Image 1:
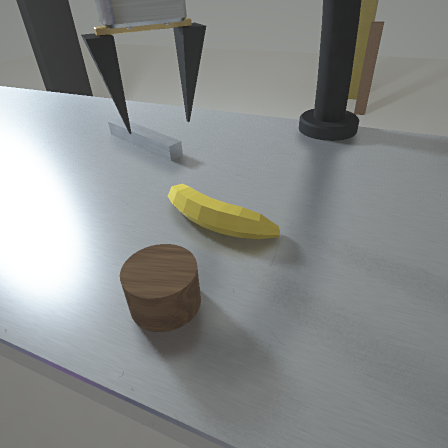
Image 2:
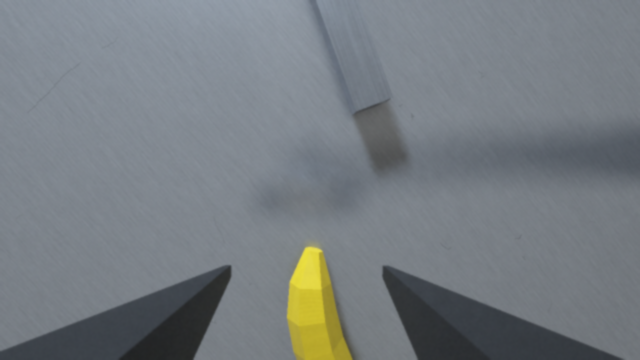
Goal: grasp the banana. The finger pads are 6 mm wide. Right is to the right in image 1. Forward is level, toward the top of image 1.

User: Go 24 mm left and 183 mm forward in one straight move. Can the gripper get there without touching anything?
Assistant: Yes.
